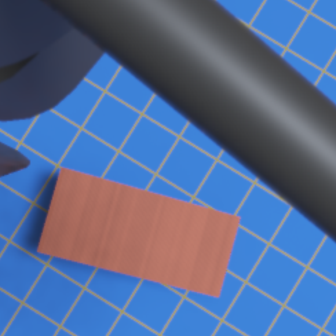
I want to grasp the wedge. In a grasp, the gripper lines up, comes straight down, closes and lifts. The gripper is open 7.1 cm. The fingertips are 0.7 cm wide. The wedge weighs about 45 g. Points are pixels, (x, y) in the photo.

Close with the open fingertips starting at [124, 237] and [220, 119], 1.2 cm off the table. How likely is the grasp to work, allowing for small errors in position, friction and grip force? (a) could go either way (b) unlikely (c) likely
b
